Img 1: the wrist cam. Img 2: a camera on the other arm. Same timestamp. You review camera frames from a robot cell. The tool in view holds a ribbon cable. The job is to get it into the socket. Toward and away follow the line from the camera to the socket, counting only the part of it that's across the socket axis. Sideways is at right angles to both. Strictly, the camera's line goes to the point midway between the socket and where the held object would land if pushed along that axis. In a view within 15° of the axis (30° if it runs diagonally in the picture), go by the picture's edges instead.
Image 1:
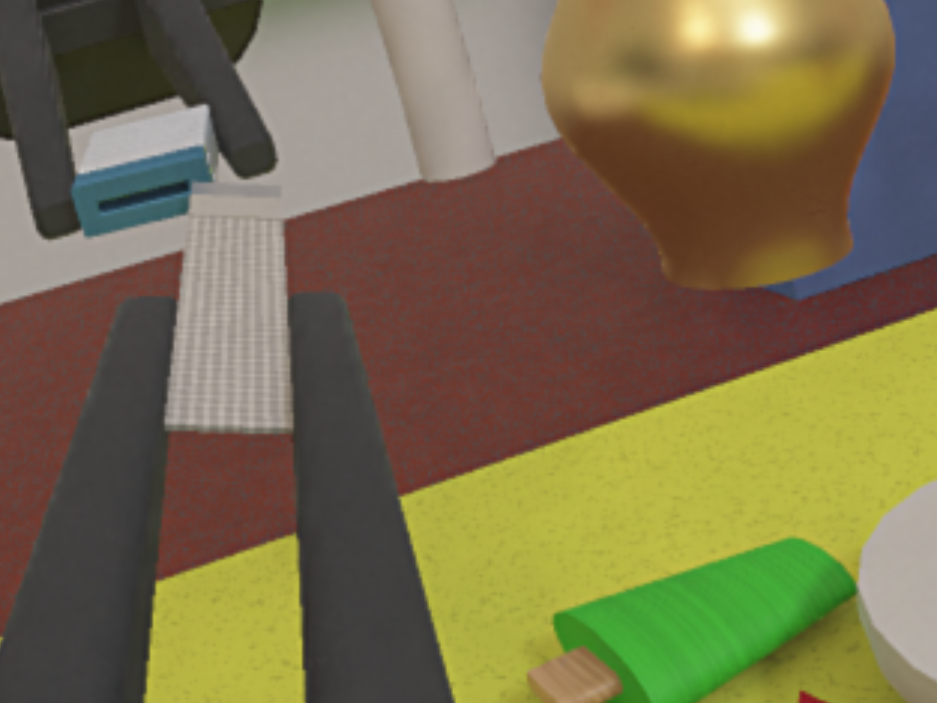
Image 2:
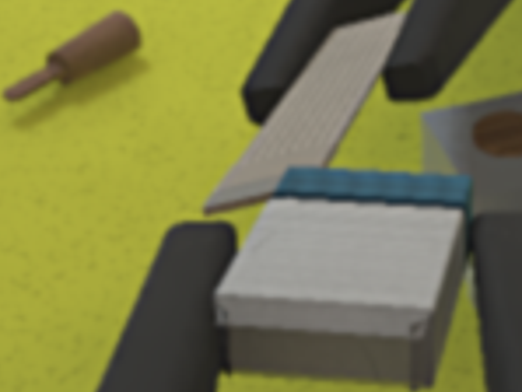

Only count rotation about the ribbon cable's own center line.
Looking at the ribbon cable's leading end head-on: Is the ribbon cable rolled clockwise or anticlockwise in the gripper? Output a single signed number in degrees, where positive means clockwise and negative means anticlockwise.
-4.3

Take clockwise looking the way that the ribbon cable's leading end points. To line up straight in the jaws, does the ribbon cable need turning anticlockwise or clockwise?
Anticlockwise

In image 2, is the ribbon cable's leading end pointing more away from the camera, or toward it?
Toward
